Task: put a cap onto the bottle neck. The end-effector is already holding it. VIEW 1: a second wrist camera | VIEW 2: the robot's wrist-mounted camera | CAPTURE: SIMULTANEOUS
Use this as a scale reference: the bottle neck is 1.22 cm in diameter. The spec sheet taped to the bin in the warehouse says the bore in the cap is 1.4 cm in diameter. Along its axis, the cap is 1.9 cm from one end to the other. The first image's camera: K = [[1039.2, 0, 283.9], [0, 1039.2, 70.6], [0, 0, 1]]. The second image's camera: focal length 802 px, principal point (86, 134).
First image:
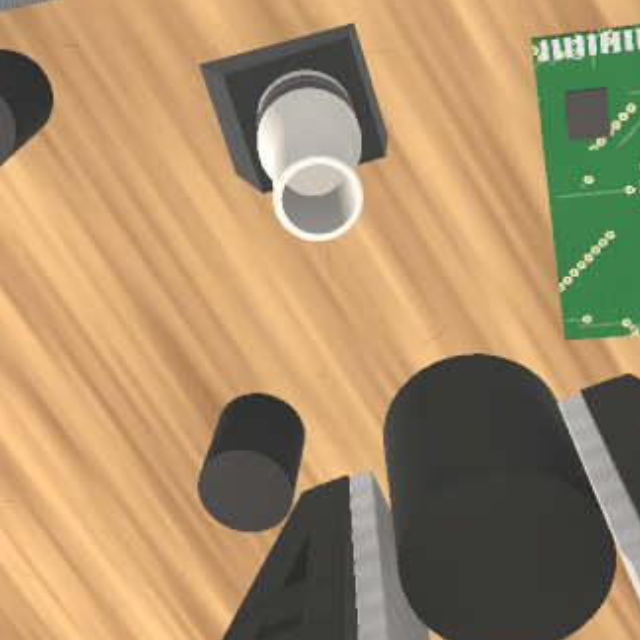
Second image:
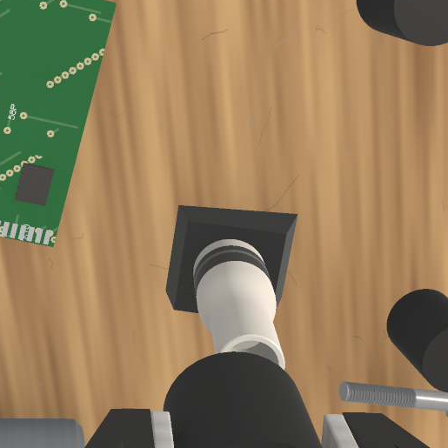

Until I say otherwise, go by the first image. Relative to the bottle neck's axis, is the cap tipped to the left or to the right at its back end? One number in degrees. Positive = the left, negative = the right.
3
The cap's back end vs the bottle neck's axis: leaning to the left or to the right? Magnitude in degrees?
Left, 3°
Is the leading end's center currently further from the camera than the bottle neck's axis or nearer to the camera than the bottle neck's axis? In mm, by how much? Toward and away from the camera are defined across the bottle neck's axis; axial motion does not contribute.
Further, 14.0 mm
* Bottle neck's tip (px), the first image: (318, 199)
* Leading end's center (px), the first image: (472, 433)
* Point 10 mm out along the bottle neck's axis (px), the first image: (323, 227)
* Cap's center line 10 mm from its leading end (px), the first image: (489, 497)
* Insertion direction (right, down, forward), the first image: [-0.03, -0.23, 0.97]
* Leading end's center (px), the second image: (232, 412)
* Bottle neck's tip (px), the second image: (251, 365)
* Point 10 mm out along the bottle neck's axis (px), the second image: (258, 396)
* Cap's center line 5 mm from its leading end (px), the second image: (238, 436)
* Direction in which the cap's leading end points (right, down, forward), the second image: [0.02, -0.25, 0.97]
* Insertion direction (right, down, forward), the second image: [0.07, -0.25, 0.97]
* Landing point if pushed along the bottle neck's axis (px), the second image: (210, 286)
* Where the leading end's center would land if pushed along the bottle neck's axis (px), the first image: (416, 273)
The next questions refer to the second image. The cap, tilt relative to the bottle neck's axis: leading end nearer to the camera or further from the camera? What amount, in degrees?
Nearer, 1°
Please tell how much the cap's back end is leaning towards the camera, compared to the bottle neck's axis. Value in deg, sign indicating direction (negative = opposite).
-1
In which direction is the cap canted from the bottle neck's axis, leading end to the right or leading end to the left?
Left
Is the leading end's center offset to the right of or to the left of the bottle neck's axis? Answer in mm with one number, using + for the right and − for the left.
-4.2
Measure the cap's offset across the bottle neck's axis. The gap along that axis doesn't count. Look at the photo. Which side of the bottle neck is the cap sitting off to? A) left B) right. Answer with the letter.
A
